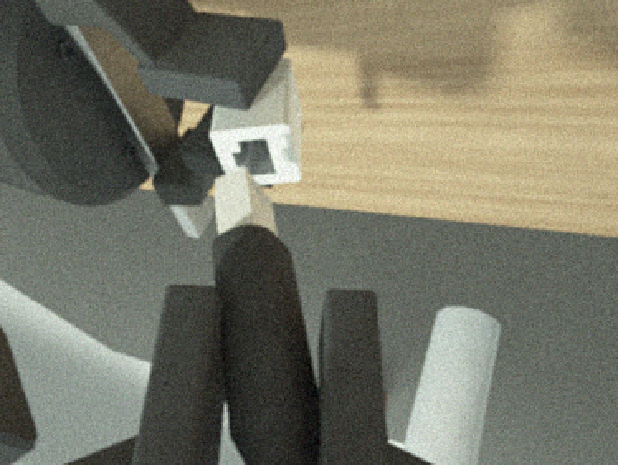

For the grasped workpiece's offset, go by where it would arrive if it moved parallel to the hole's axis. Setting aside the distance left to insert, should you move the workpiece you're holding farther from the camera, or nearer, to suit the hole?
Farther
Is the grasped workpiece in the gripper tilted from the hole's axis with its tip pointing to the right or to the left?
Left
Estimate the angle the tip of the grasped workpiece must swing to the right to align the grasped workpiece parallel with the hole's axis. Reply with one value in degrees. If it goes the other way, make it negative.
+11
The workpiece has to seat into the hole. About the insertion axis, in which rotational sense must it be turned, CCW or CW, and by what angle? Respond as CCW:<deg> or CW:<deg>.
CW:14
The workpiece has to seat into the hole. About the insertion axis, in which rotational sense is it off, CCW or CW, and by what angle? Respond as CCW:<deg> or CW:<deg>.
CCW:14
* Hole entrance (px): [257, 158]
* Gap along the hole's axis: 13.8 mm
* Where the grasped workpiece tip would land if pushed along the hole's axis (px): [248, 140]
